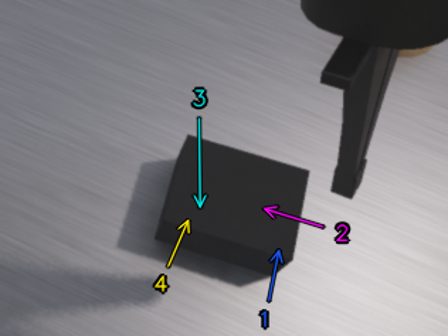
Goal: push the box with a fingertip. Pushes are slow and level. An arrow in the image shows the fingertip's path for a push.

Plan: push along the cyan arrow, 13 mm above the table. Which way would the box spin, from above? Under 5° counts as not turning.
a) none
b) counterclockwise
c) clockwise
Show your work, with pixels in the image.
The push goes from (199, 118) to (200, 206).
In the image, it goes mostly down.
The center of mass is at (230, 205).
The push's line passes left of the center of mass.
Pushing down, left of the center of mass, turns it counterclockwise.
Answer: b
